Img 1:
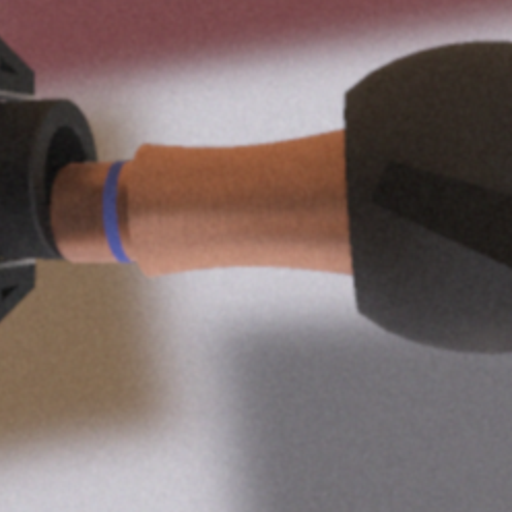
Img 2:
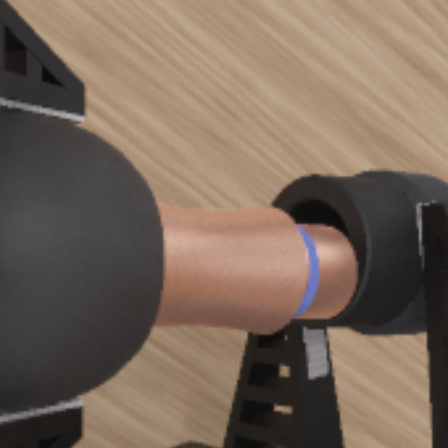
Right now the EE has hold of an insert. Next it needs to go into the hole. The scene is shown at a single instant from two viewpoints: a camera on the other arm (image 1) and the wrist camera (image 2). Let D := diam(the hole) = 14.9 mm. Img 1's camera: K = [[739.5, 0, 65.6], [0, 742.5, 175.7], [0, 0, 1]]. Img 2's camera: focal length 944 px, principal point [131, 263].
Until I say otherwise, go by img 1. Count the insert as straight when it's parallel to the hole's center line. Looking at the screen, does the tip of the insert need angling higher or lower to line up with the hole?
Higher

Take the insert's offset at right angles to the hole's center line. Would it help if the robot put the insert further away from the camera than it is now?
Yes

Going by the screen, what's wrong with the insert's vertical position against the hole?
It's low

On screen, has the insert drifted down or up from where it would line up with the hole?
Down
